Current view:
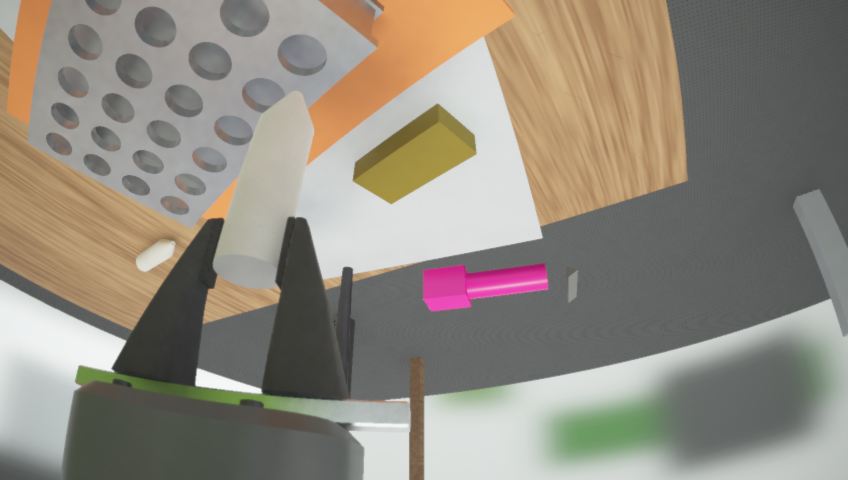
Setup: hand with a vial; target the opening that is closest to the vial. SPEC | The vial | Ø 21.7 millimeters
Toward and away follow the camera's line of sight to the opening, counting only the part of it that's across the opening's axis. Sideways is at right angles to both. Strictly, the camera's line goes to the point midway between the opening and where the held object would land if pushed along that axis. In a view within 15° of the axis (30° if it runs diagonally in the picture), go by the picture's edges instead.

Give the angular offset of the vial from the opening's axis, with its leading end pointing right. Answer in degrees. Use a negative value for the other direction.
0
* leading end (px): [296, 96]
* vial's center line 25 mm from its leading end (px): [282, 138]
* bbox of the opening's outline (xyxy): [277, 34, 326, 75]
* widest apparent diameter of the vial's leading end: 13 px
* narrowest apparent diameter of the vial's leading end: 10 px
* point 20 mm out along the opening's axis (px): [292, 81]
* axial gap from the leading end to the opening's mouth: 0.0285 m
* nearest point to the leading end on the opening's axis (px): [287, 94]
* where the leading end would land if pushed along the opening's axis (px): [309, 57]
